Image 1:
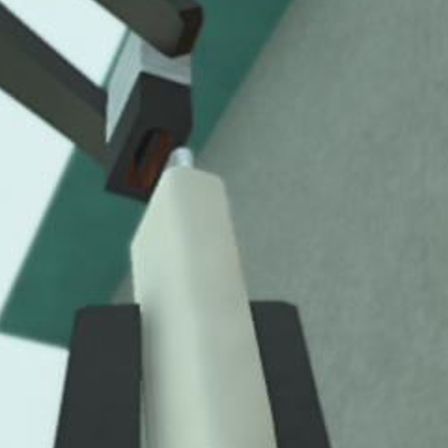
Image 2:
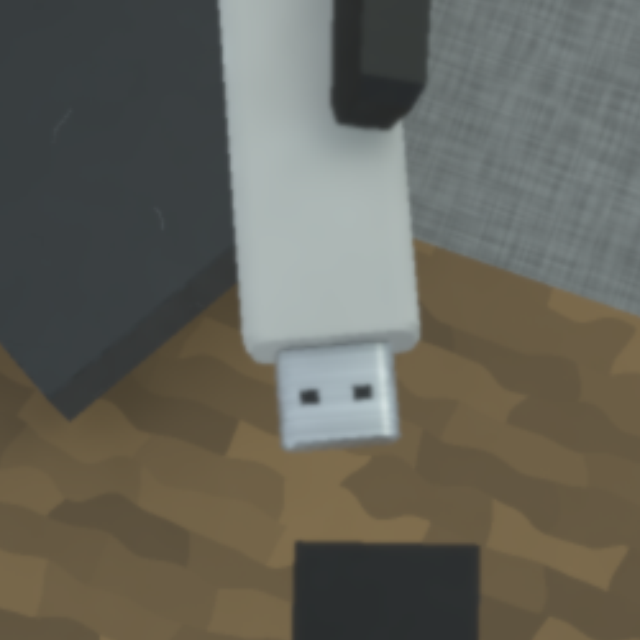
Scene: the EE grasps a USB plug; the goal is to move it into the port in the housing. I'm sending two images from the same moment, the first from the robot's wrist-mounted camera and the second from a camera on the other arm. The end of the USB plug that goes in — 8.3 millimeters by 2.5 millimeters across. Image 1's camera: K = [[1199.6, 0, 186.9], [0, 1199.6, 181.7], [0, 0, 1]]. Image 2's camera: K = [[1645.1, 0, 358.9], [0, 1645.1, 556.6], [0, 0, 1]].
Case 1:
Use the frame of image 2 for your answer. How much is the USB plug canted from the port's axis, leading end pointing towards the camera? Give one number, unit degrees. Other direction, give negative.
1
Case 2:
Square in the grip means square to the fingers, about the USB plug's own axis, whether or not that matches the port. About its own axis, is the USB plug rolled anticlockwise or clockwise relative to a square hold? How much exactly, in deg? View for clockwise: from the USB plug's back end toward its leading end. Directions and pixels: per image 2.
clockwise, 22°
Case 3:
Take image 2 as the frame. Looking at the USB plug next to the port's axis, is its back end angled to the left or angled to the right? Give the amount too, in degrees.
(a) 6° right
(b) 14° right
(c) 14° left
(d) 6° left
d
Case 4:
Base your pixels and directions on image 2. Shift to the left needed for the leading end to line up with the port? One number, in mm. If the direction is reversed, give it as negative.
-3.4
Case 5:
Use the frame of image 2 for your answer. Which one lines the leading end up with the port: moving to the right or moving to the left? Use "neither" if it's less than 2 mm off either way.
right
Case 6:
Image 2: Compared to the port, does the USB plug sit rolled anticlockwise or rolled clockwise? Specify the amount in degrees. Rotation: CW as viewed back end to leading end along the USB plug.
0°
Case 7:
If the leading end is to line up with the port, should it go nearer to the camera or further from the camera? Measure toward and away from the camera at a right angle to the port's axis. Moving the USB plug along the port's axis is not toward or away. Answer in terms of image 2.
nearer
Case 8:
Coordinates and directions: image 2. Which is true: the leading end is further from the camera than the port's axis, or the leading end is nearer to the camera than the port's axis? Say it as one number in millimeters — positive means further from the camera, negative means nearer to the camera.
1.6
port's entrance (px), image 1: (147, 158)
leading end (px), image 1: (171, 178)
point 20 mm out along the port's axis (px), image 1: (147, 277)
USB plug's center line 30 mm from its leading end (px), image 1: (197, 363)
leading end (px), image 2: (340, 445)
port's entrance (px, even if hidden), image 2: (387, 548)
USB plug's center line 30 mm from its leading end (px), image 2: (308, 35)
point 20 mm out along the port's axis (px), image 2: (394, 260)
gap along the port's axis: 7.2 mm
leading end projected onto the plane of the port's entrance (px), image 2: (337, 549)
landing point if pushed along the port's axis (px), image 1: (170, 139)
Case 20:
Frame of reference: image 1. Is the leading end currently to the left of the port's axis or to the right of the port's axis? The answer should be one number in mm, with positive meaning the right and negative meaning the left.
2.6
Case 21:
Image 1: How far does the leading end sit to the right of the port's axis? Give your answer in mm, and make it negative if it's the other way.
2.6
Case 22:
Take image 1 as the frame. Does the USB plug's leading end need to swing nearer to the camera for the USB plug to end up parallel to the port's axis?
yes
